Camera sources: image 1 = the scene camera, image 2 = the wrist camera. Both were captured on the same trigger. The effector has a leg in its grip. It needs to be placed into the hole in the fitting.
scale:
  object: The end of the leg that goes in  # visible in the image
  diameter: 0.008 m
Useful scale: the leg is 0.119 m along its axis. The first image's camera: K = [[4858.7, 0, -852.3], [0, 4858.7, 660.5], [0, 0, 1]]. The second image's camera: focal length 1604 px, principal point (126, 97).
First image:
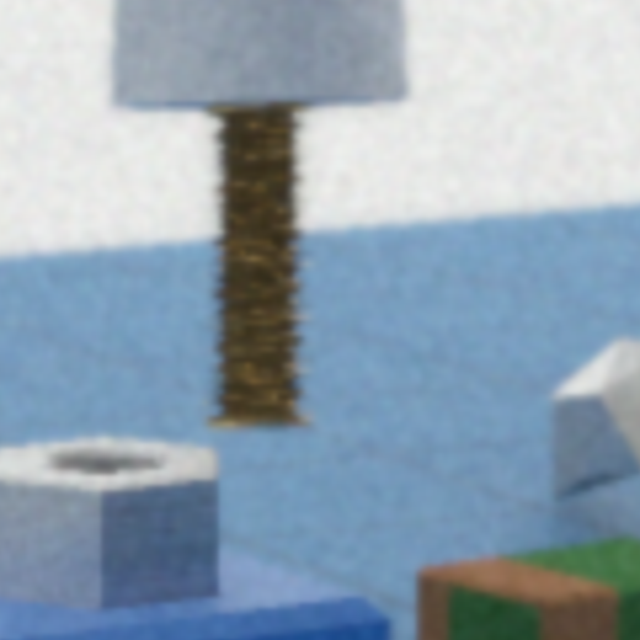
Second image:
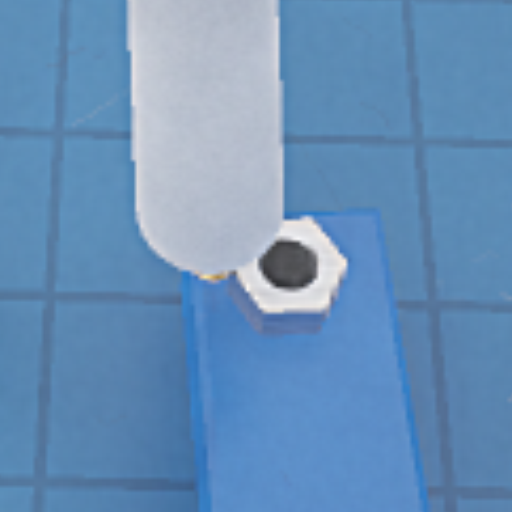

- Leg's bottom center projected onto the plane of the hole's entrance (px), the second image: (211, 261)
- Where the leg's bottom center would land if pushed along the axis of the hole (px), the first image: (258, 446)
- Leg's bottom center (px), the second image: (212, 257)
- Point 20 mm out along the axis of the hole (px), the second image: (301, 200)
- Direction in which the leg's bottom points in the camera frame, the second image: [0.06, 0.42, 0.90]
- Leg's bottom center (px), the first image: (258, 427)
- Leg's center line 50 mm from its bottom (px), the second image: (207, 128)
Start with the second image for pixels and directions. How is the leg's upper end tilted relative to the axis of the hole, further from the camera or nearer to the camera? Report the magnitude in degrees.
Nearer, 9 degrees
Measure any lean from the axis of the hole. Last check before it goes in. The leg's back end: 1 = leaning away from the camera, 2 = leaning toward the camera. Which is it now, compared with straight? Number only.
2
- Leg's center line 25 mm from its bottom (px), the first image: (258, 79)
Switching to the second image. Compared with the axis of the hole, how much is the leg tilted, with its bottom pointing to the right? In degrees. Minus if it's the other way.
2
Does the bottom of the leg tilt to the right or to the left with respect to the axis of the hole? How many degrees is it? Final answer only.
Right, 2 degrees
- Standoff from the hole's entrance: 1.4 mm
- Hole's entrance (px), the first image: (103, 460)
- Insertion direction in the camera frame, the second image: [-0.01, 0.54, 0.84]
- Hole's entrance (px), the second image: (289, 263)
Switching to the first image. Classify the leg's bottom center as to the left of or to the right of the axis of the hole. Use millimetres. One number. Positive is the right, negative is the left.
10.9
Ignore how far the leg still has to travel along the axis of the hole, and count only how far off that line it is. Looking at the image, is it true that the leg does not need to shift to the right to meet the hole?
Yes
